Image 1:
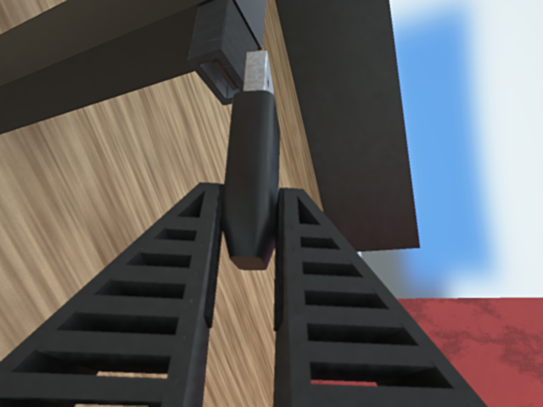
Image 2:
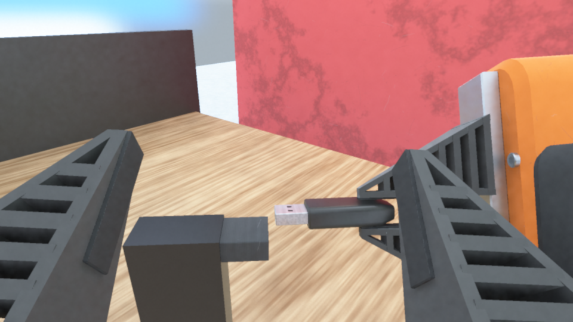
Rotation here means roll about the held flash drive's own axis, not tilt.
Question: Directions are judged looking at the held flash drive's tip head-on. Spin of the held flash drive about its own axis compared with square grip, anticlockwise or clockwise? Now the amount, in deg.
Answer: Clockwise, 11.7 degrees
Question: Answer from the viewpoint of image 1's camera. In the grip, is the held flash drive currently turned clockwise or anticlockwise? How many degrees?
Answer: Anticlockwise, 11.7 degrees
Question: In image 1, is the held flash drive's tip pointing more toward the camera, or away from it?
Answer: Away
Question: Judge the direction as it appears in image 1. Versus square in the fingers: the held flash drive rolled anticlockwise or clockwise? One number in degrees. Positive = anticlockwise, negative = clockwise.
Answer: 11.7
